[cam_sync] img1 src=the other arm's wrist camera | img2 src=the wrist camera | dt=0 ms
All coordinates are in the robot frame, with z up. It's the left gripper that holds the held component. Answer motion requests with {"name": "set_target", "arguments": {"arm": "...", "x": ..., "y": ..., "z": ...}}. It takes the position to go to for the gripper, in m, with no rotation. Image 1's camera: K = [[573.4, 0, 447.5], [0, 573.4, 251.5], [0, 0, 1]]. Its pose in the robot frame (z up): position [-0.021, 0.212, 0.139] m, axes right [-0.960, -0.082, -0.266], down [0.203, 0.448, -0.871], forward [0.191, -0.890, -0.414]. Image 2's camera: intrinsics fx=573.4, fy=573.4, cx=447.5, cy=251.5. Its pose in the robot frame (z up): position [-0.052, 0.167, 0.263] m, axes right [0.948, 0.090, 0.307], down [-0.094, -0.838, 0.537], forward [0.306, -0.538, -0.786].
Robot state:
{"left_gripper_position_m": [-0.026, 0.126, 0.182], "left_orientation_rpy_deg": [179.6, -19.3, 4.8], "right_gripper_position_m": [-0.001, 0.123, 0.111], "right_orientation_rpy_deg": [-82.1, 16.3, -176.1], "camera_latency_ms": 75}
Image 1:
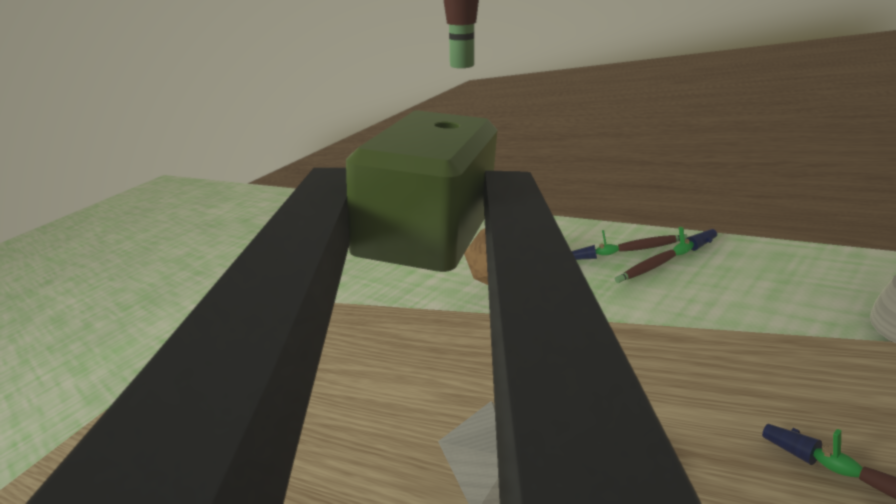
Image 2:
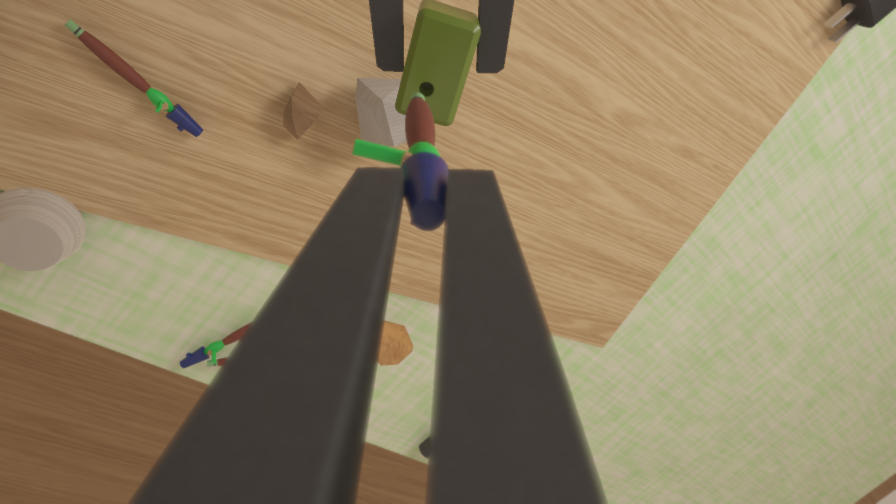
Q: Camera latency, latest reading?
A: 75 ms

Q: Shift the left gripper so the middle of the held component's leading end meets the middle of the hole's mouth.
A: {"name": "set_target", "arguments": {"arm": "left", "x": -0.021, "y": 0.126, "z": 0.174}}

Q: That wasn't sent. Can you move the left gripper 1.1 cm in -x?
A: {"name": "set_target", "arguments": {"arm": "left", "x": -0.037, "y": 0.126, "z": 0.182}}
